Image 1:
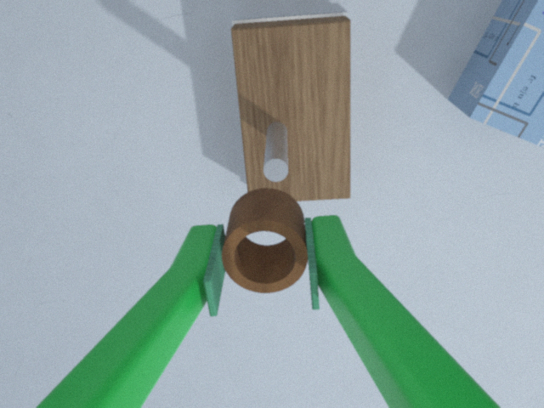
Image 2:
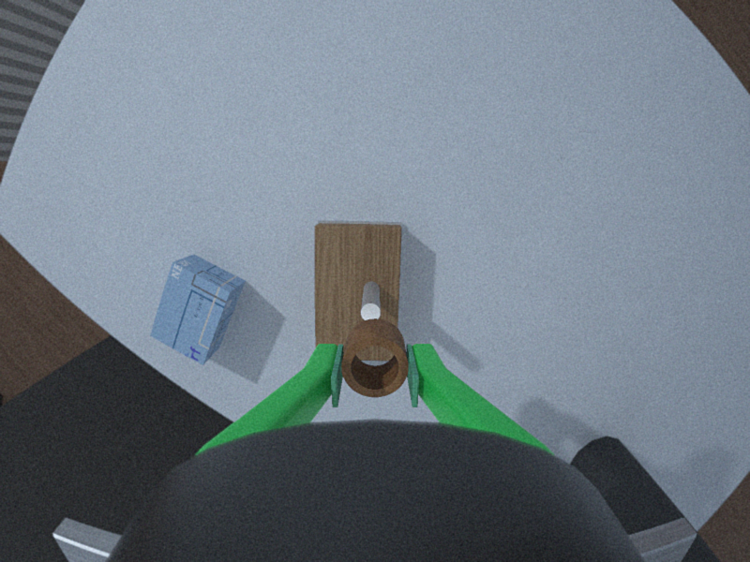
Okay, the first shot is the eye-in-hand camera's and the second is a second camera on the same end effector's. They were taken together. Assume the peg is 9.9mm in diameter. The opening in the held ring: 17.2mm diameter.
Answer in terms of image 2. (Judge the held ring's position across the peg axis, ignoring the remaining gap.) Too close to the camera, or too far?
Too far.
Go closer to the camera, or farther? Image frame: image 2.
Closer.
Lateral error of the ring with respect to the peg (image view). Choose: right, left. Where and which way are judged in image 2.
Right
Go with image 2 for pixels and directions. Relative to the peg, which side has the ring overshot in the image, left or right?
Right
